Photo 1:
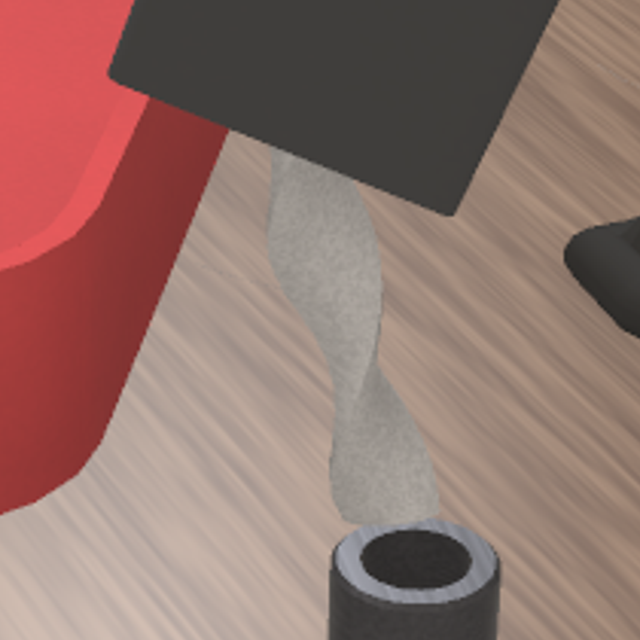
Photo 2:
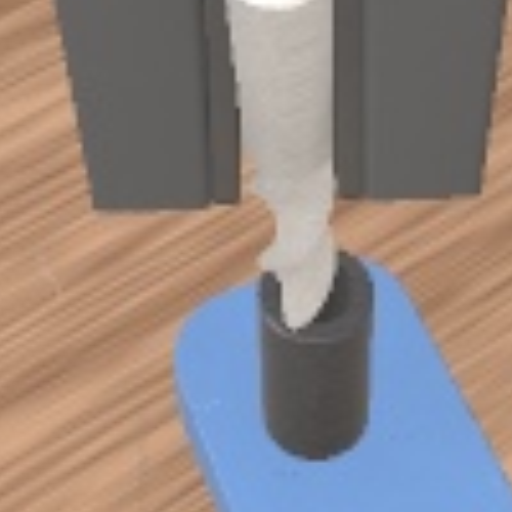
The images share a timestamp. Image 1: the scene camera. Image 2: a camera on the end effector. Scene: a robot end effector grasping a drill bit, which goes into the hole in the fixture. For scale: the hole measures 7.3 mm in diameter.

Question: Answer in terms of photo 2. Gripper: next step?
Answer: Tilt the drill bit's back end 14.8 deg farther from the camera, pivoting on its bottom. Move the drill bit 1.6 mm right and 2.0 mm farther from the camera. Then push it straight in.

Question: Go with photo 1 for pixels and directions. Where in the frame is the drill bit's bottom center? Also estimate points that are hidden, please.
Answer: [390, 513]

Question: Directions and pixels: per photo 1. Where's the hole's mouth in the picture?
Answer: [416, 559]

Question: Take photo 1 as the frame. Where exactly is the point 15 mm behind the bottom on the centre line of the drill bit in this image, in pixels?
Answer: [339, 312]

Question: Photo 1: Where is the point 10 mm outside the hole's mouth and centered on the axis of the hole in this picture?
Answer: [422, 428]

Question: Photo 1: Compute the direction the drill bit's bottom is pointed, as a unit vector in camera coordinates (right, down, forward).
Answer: [0.20, 0.85, 0.48]

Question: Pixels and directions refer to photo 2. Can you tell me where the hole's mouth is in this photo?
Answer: [315, 290]

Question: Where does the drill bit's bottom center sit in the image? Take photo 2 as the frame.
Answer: [299, 294]

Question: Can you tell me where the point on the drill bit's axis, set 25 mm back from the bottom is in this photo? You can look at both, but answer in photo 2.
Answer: [292, 192]

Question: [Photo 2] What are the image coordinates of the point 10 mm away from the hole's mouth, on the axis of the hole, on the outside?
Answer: [315, 228]

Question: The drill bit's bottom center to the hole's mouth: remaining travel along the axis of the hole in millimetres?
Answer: 2.3 mm

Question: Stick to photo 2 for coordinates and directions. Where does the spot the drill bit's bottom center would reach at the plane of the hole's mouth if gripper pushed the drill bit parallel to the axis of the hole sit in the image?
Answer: [299, 308]

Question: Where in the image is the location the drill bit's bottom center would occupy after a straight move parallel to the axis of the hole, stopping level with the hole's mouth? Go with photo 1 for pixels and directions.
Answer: [389, 543]

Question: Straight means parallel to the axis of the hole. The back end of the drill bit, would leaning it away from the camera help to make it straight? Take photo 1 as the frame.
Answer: No

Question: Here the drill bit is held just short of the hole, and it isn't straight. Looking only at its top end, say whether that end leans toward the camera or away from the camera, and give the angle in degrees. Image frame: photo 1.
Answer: Away from the camera, 2.4°
